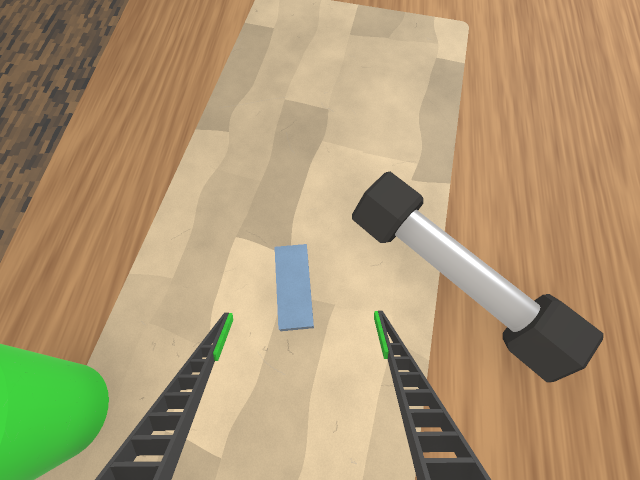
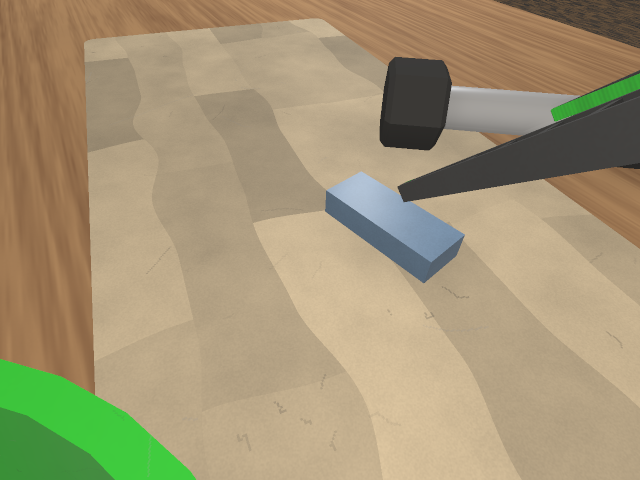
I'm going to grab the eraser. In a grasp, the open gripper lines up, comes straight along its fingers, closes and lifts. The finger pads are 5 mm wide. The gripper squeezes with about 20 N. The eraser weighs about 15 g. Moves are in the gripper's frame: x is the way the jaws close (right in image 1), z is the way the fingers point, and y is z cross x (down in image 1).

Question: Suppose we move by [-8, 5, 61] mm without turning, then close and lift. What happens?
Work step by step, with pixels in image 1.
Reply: Open fingertips: [242, 271] and [350, 269]
Their height above the table: 9 mm
Way in: clear.
The fingers overlap it by 9 mm from their tips.
Width at the pads: 23 mm
Once gripped, the pads press on it head-on.
Weight: about 15 g
Center of mass: [293, 286]
The pads can hold that.
Answer: It's held firmly, and lifts cleanly.

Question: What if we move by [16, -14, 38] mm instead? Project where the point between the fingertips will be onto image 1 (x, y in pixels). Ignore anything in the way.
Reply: [329, 260]

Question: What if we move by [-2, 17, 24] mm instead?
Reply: [303, 313]

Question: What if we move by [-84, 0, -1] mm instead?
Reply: [152, 318]
